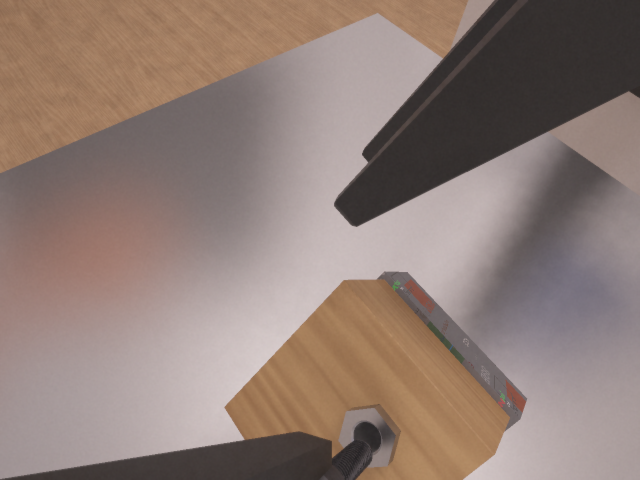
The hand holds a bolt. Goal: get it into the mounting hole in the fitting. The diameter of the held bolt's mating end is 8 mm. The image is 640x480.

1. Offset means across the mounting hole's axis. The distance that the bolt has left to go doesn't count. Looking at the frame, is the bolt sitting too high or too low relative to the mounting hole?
Too low
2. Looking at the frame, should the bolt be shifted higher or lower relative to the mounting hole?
Higher
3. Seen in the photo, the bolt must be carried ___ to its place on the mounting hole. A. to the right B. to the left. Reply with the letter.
B
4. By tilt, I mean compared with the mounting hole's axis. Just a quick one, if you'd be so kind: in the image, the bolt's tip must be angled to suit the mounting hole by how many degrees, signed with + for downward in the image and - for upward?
-2°
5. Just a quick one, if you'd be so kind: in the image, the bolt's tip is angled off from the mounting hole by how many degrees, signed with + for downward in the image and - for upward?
+2°
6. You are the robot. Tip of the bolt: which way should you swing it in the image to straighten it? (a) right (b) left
a
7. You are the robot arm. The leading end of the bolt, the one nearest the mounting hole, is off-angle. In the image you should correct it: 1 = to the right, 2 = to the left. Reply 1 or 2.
1
